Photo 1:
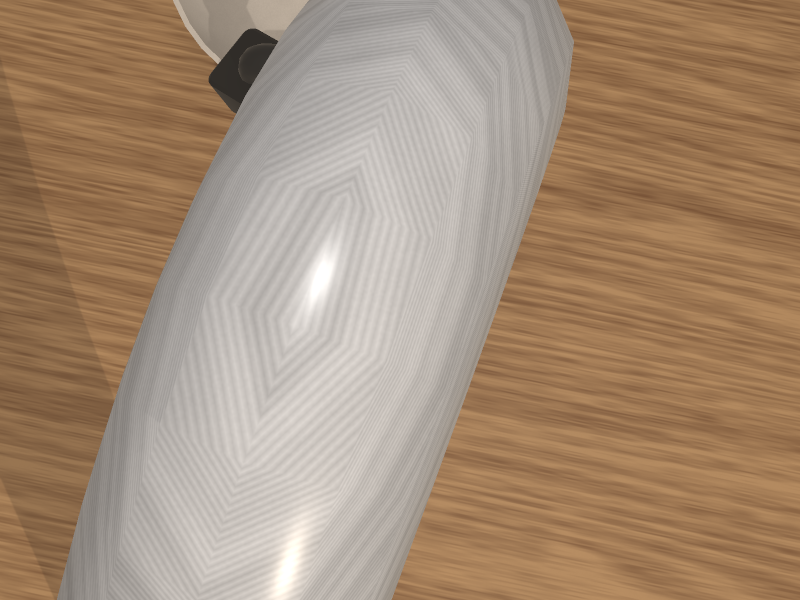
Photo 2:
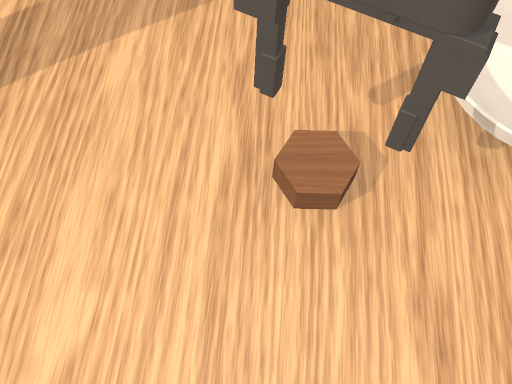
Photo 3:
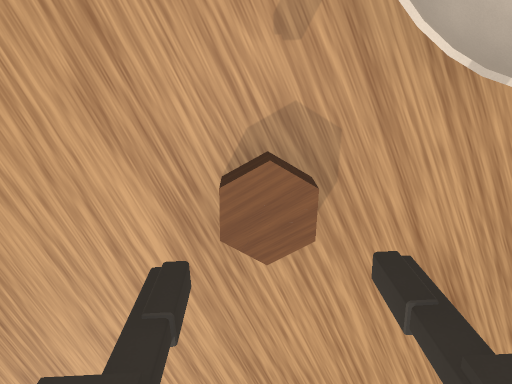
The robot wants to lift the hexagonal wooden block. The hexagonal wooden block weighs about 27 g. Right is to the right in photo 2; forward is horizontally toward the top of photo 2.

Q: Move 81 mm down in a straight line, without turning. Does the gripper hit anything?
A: Yes
